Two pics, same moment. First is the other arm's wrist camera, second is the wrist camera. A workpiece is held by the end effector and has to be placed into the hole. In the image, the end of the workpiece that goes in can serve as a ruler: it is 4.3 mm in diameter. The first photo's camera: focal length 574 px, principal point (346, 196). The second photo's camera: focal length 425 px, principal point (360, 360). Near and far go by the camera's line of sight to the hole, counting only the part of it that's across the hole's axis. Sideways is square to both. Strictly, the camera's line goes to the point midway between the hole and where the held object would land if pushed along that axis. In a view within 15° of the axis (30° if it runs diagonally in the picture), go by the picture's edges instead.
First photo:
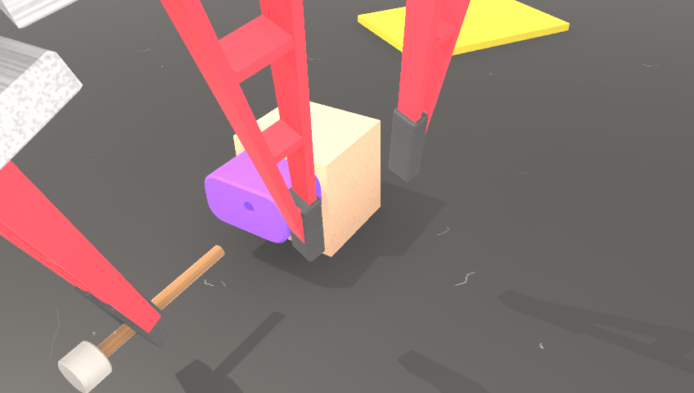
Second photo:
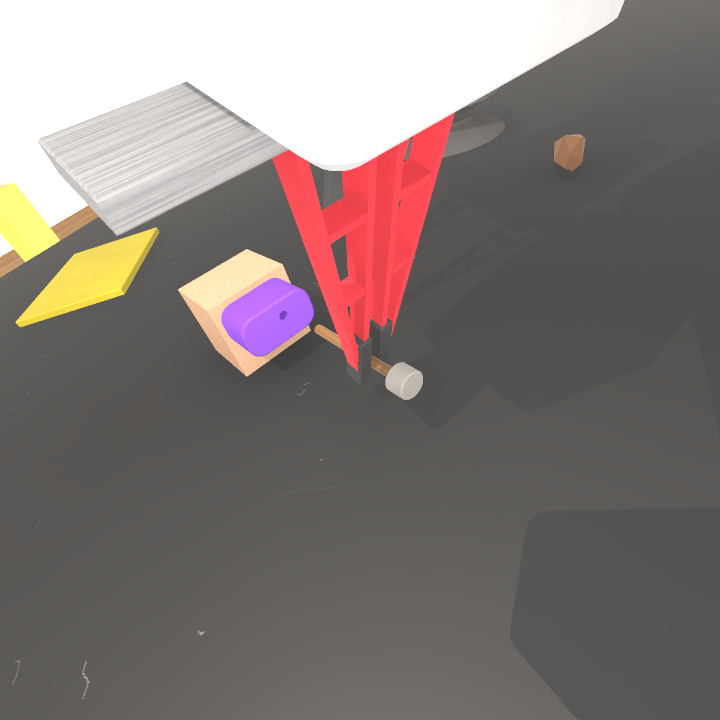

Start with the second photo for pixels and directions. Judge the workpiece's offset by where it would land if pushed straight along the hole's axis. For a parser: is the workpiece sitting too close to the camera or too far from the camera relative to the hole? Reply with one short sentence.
It is too far from the camera.
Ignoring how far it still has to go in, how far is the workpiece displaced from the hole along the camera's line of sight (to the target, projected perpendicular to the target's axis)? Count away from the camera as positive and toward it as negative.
+4.7 mm
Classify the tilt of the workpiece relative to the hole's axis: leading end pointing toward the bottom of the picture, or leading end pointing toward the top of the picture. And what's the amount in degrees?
up, 1°
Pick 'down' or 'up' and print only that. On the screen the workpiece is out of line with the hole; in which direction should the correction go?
down
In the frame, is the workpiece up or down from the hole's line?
It's up from the line in the frame.
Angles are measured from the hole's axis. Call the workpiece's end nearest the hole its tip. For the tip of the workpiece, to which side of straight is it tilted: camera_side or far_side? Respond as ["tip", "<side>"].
["tip", "camera_side"]
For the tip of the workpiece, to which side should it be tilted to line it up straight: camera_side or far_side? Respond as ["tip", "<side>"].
["tip", "far_side"]
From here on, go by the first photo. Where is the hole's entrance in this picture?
(248, 207)
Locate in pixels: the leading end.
(219, 250)
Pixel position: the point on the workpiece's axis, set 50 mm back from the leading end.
(95, 358)
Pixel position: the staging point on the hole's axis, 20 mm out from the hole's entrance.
(209, 238)
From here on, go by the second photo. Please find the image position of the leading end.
(318, 329)
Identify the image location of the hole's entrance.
(283, 315)
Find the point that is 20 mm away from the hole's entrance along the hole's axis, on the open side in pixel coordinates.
(307, 329)
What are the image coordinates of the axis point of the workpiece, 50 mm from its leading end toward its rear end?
(397, 377)
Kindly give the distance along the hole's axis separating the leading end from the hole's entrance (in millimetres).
20.6 mm
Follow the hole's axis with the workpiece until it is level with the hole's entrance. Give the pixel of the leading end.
(293, 315)
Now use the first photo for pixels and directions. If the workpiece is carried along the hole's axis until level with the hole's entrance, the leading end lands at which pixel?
(259, 217)
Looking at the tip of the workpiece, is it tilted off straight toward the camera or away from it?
Toward
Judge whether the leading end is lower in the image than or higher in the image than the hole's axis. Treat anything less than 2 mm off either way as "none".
lower
